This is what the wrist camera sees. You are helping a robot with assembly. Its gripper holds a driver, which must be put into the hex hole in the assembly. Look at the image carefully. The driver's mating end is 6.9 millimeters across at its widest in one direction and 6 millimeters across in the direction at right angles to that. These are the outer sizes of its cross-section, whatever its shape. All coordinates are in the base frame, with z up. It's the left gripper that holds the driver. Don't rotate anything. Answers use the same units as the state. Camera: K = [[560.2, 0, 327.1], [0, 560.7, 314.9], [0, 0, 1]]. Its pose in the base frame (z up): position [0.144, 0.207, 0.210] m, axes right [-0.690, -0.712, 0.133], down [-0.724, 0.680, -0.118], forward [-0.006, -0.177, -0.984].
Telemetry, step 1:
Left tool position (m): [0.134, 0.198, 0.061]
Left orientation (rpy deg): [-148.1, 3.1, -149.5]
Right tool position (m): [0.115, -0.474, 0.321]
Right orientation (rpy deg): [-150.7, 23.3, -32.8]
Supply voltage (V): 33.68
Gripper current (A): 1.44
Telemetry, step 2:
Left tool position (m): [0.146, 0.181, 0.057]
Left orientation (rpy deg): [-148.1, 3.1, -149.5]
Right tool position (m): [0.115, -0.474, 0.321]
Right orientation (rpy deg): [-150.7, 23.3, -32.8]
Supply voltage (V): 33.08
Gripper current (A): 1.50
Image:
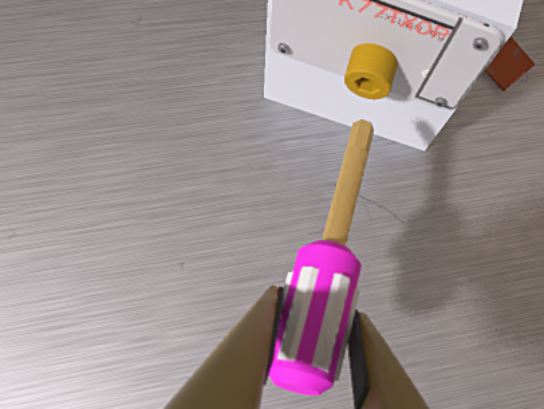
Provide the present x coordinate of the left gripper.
0.146
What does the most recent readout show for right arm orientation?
[-150.7, 23.3, -32.8]
